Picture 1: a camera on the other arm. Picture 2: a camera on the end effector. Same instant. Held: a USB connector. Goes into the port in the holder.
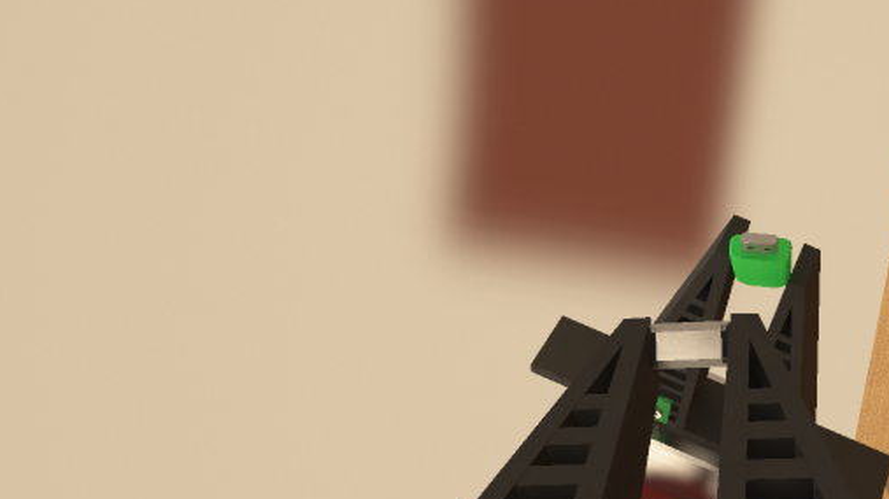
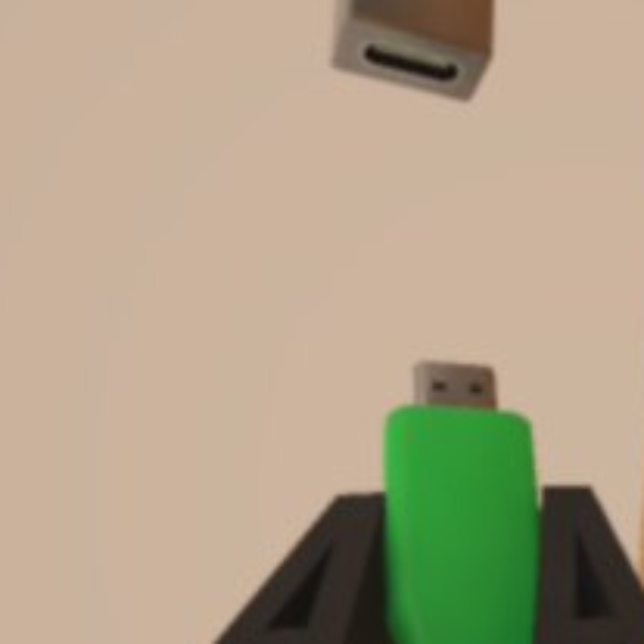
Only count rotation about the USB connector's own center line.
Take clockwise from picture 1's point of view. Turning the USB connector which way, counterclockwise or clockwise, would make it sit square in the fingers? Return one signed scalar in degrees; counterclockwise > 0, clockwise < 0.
-17
